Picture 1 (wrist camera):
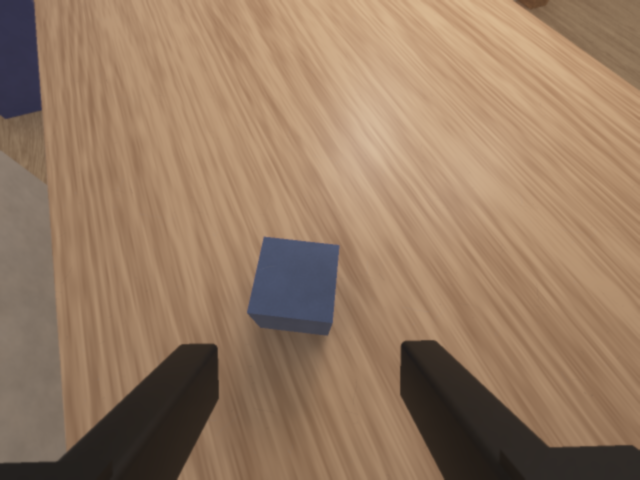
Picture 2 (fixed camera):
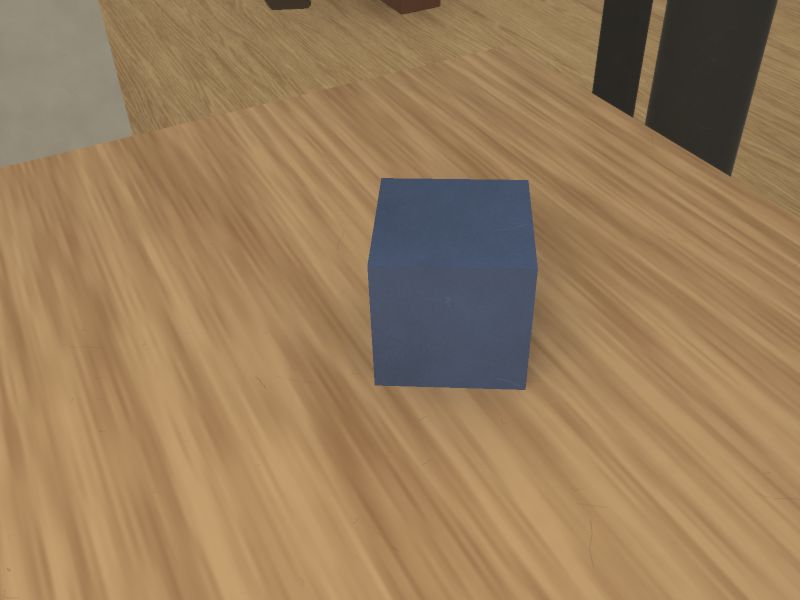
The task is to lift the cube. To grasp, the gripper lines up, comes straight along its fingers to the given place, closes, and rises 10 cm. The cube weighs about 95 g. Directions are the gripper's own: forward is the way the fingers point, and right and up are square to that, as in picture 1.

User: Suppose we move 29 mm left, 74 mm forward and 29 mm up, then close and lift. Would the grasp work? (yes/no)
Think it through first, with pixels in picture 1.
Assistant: Open fingertips: (207, 260) and (313, 259)
Their height above the table: 47 mm
Way in: a finger hits the cube at (333, 277).
Answer: no

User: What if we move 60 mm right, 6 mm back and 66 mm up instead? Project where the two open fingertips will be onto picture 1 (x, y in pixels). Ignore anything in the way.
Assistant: (398, 178) and (590, 179)
